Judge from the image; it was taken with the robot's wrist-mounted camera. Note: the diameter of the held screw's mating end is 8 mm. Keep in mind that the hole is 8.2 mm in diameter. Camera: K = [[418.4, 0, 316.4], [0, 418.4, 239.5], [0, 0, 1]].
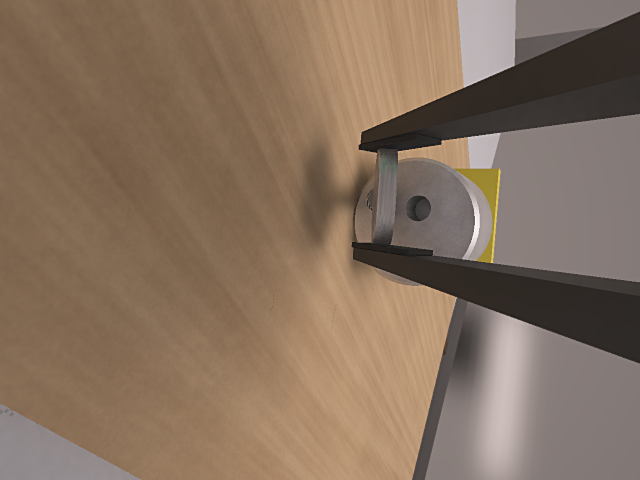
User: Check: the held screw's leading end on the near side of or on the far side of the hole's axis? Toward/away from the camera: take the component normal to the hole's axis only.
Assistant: Far side
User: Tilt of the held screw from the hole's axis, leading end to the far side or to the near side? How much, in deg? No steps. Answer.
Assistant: Far side, 24.2°
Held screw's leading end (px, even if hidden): [378, 200]
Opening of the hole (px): [418, 208]
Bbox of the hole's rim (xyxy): [405, 195, 431, 221]
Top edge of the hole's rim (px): [420, 195]
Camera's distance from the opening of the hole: 13.7 cm
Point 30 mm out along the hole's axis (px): [385, 202]
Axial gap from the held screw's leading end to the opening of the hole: 0.23 cm
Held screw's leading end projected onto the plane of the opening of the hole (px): [380, 200]
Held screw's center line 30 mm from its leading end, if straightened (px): [337, 192]
